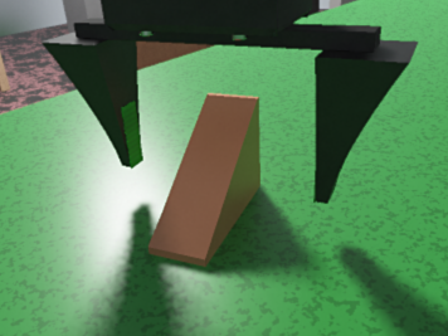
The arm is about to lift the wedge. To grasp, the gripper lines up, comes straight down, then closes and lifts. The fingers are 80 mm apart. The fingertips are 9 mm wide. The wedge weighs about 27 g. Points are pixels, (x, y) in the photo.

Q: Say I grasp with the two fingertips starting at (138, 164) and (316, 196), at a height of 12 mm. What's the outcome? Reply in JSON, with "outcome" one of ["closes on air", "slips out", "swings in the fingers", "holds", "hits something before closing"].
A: {"outcome": "holds"}
